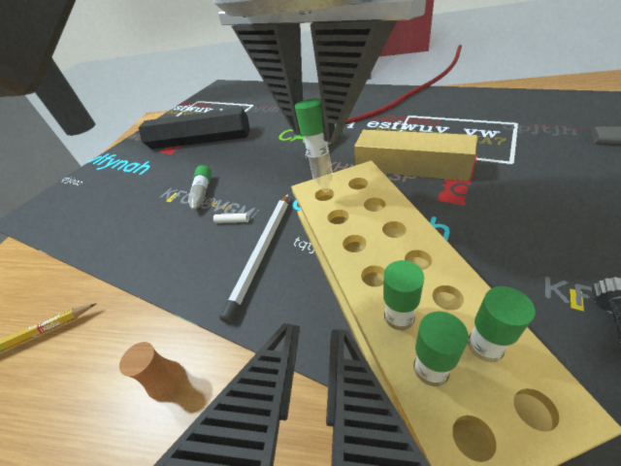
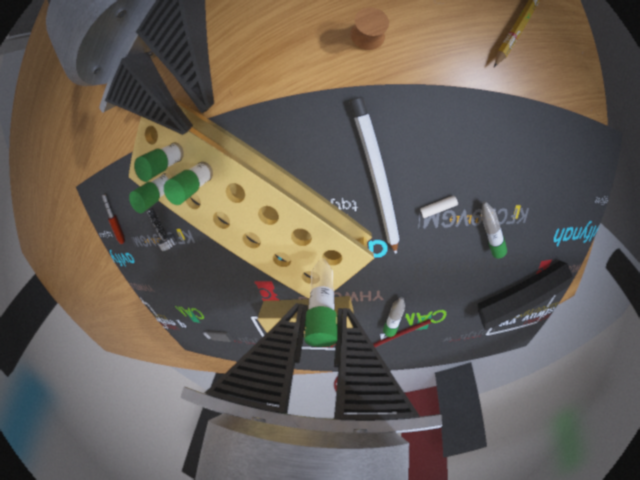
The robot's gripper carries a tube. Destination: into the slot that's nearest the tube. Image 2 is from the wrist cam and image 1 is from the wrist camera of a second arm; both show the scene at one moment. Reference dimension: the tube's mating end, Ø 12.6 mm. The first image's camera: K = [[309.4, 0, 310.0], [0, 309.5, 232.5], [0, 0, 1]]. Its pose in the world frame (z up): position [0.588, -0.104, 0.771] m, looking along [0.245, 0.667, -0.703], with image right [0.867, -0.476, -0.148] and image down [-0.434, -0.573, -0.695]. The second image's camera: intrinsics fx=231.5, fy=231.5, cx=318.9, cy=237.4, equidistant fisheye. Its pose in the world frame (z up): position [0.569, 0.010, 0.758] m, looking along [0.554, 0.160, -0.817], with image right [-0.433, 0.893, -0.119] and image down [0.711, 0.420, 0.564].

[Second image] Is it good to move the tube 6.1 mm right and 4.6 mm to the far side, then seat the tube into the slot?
No. Tilt the tube's rear end 5.8° left and 2.3° to the near side, pivoting on its tip. Then make that move, and guide it straight in.
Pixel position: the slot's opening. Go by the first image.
[324, 194]
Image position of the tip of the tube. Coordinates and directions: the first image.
[325, 191]
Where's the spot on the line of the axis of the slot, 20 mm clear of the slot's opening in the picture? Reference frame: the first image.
[320, 170]
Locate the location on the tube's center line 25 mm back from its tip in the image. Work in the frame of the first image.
[318, 156]
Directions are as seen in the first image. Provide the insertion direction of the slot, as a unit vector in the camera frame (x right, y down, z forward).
[0.15, 0.70, 0.70]
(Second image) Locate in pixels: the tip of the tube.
[322, 259]
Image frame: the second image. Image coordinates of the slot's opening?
[332, 257]
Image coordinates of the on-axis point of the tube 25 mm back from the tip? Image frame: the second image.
[321, 290]
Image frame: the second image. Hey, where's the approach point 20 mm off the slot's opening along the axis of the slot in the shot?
[329, 279]
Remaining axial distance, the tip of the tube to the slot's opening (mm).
8.5 mm
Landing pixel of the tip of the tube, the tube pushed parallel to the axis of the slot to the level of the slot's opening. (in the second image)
[323, 251]
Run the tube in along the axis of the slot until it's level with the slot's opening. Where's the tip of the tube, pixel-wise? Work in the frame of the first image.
[327, 201]
